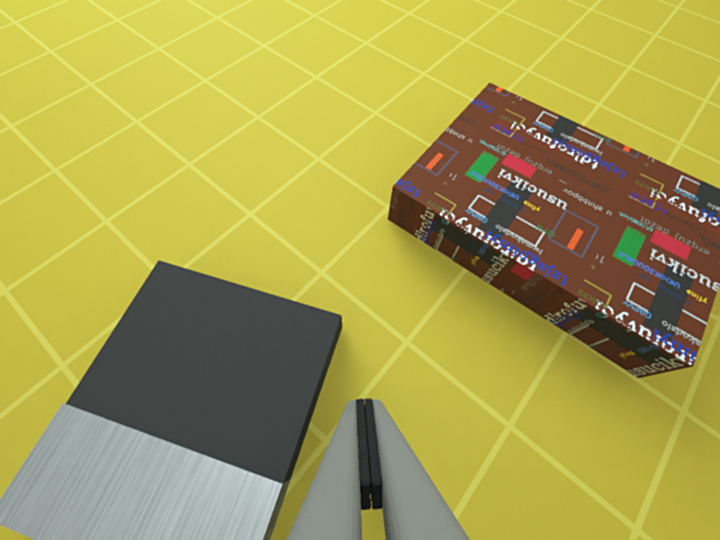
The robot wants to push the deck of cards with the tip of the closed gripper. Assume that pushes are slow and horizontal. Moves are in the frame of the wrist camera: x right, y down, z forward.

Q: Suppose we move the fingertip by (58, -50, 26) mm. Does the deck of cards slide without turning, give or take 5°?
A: Yes

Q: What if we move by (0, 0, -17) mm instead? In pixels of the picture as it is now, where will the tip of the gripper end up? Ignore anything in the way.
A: (365, 436)

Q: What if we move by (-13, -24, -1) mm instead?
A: (319, 325)
